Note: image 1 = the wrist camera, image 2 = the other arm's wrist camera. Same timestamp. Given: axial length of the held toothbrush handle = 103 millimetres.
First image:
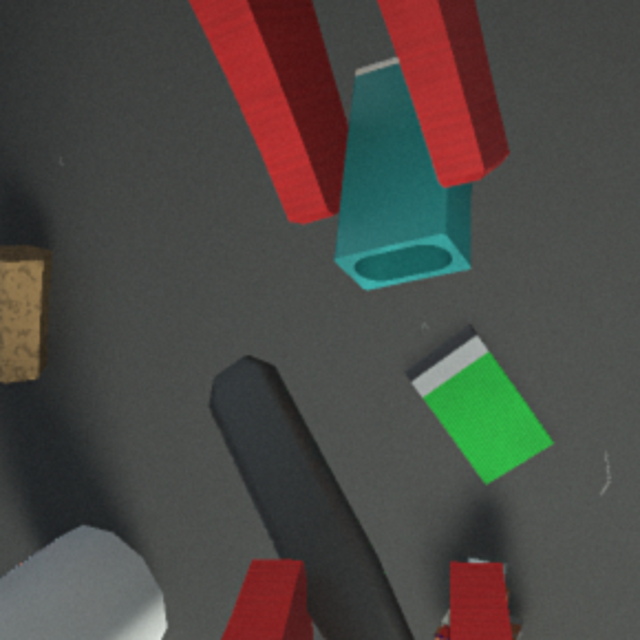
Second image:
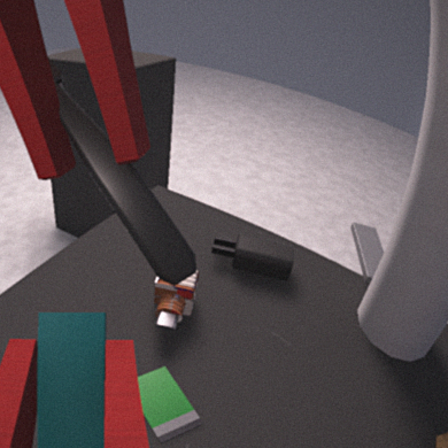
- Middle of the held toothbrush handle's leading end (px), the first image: (233, 370)
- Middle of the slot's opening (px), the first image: (402, 263)
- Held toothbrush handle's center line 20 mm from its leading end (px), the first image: (283, 470)
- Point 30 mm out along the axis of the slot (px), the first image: (392, 467)
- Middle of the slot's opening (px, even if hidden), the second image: (73, 314)
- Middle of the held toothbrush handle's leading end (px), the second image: (185, 279)
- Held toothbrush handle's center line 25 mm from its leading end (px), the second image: (136, 205)
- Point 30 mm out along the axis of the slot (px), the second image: (76, 205)
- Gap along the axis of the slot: 10 mm
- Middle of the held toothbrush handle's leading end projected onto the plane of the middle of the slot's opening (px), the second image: (185, 316)
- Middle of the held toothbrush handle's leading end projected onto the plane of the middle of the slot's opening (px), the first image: (241, 311)
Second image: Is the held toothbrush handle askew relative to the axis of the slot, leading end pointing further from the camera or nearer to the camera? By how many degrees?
1.0° nearer
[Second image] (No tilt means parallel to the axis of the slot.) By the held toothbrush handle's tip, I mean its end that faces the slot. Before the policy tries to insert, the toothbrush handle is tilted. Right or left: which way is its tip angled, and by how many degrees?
Right, 31.7 degrees
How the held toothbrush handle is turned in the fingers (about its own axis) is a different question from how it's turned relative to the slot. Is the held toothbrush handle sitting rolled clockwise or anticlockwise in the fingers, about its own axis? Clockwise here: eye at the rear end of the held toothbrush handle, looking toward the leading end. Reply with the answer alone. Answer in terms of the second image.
Anticlockwise
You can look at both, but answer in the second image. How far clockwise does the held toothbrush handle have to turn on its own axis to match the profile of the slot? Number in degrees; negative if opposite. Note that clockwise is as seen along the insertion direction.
-9.5
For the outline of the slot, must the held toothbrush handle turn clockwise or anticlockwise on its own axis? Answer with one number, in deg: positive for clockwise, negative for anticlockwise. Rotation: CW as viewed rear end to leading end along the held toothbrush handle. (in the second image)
-9.5
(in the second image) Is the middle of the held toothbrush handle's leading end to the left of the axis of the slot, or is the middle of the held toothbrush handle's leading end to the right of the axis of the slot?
Right
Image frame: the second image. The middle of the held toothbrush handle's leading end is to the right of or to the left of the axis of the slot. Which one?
Right
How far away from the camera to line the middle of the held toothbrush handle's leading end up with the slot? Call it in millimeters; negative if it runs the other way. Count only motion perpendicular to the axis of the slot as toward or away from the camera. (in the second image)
-4
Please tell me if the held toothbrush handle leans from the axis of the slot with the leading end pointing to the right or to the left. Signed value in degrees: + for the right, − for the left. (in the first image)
-27.2
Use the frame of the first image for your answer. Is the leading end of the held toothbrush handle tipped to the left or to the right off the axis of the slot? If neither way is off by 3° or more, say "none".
Left
